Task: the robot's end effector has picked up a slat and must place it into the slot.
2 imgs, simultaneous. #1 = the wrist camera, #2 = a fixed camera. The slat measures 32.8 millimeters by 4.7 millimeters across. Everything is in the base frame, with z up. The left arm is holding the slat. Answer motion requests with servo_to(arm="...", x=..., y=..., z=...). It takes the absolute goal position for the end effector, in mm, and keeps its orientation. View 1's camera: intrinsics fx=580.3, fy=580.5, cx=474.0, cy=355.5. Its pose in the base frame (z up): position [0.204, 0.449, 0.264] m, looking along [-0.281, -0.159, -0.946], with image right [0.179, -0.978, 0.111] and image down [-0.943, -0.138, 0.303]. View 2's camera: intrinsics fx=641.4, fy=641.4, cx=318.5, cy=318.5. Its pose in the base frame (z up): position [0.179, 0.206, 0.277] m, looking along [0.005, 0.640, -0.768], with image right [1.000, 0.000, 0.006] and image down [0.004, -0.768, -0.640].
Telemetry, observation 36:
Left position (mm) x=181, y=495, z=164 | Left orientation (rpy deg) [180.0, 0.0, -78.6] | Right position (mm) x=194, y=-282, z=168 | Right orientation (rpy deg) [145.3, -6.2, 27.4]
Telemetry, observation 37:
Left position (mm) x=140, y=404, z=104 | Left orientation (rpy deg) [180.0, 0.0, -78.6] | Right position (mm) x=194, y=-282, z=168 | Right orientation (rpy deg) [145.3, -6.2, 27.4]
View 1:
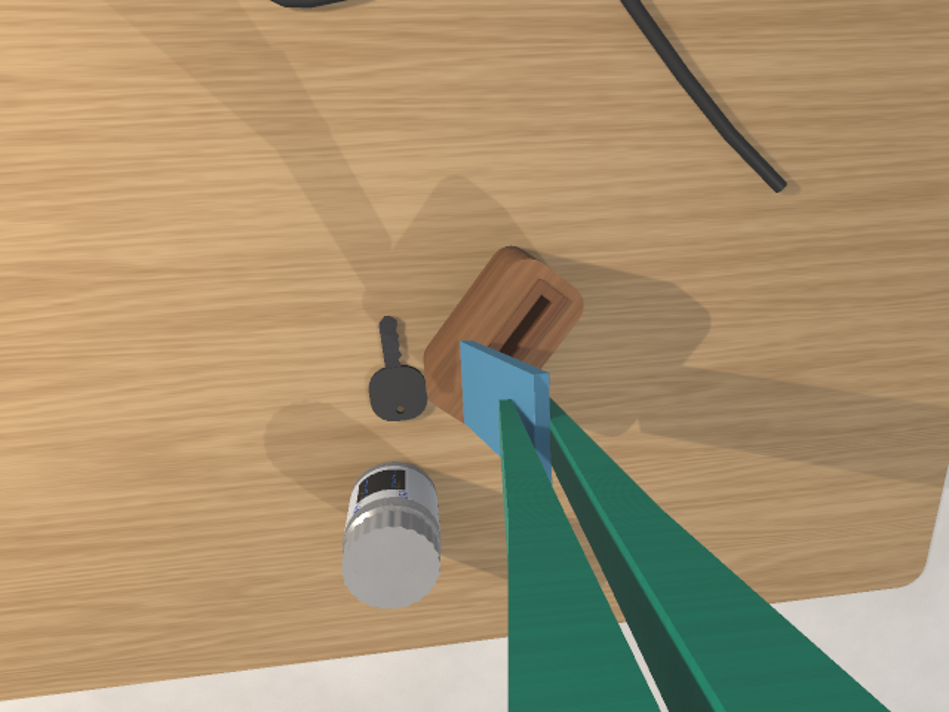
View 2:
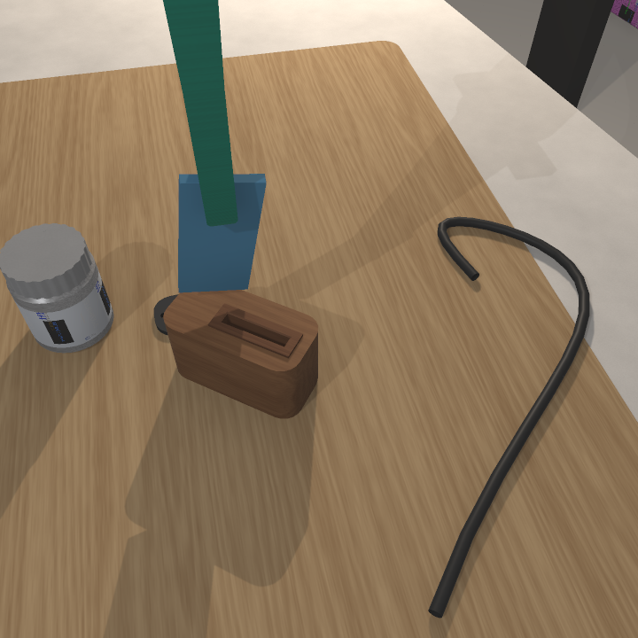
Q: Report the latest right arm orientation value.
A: [145.3, -6.2, 27.4]

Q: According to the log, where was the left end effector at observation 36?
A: x=181, y=495, z=164

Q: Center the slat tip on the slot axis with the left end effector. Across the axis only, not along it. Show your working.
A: Now at x=140, y=404, z=104
Move by x=21, y=-19, z=0
x: 140 + 21 = 161
y: 404 - 19 = 385
z: 104 + 0 = 104
Answer: servo_to(arm="left", x=161, y=385, z=104)
